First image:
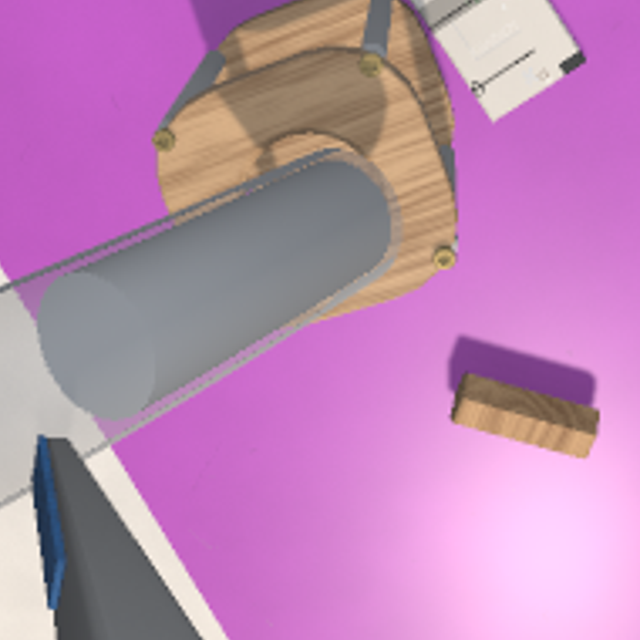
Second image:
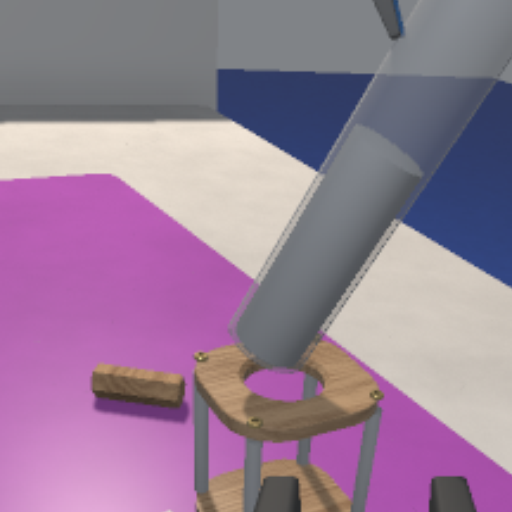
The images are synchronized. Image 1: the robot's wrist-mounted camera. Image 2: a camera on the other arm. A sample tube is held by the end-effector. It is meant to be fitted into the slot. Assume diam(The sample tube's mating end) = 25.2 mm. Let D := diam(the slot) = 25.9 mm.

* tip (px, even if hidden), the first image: [343, 216]
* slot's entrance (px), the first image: [310, 202]
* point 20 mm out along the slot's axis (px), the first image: [298, 246]
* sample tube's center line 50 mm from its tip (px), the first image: [172, 307]
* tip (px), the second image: [264, 347]
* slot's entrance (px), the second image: [284, 375]
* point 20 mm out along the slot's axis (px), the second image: [289, 318]
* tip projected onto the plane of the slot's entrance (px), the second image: [263, 379]
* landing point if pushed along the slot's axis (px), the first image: [347, 192]

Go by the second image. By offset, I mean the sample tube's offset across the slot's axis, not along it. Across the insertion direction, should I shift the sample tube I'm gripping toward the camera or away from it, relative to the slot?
I should shift it away from the camera.

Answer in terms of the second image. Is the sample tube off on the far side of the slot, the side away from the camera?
No

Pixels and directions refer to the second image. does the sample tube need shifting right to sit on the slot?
yes

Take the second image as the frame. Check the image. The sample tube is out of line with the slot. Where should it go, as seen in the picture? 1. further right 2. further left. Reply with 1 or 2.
1

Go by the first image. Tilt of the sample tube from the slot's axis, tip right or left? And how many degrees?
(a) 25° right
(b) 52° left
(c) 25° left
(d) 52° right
a

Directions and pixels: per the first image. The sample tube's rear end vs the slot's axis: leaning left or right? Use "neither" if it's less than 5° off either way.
left
